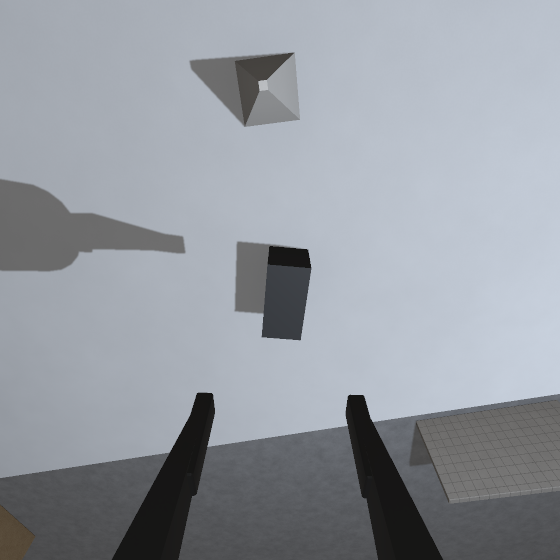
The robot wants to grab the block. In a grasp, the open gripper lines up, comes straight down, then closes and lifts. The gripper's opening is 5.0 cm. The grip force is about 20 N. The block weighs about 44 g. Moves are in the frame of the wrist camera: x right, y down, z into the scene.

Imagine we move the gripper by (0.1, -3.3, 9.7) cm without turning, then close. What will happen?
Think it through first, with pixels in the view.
Open fingertips: (244, 300) and (319, 301)
Their height above the table: 2.8 cm
Way in: clear.
The fingers overlap it by 0.4 cm from their tips.
Width at the pads: 2.8 cm
Once gripped, the pads press on it head-on.
Weight: about 44 g
Center of mass: (285, 293), 0.1 cm horizontally from the middle of where it's gripped
The pads can hold that.
Answer: It's held firmly, and lifts cleanly.

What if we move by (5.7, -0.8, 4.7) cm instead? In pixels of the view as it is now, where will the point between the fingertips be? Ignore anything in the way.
(389, 355)

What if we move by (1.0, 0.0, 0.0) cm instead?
(307, 402)

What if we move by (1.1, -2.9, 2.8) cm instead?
(303, 317)
